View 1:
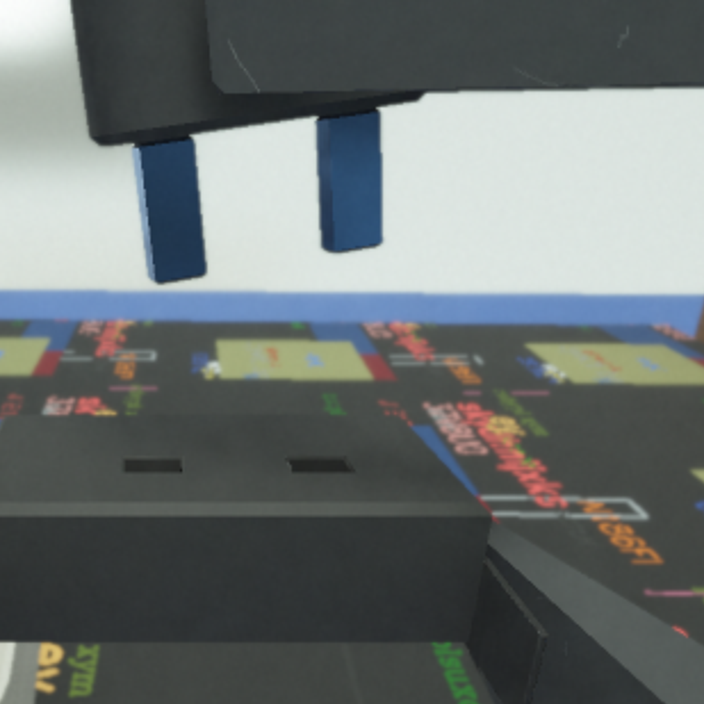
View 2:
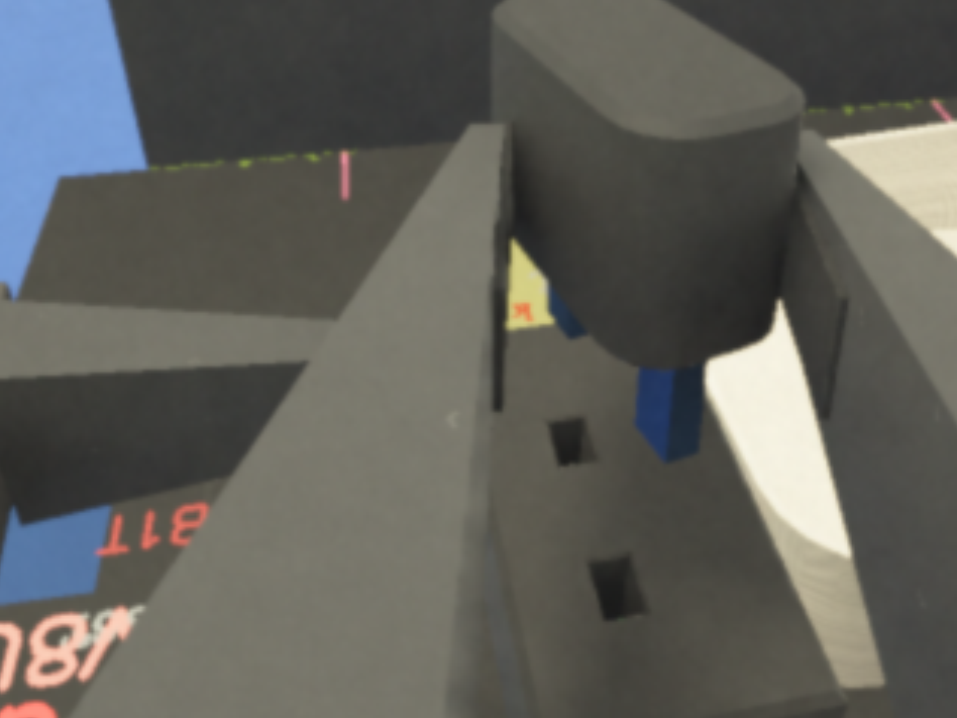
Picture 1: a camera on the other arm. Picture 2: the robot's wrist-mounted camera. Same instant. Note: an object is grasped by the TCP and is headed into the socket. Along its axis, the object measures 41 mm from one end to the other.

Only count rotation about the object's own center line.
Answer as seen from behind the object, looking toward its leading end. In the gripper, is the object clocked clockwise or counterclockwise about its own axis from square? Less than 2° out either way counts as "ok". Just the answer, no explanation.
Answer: Counterclockwise
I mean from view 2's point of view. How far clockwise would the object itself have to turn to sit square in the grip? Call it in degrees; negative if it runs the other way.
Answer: 25
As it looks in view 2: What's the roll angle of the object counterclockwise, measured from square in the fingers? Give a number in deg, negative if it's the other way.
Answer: 25
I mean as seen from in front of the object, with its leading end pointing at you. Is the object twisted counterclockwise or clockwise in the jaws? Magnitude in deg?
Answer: 25° clockwise
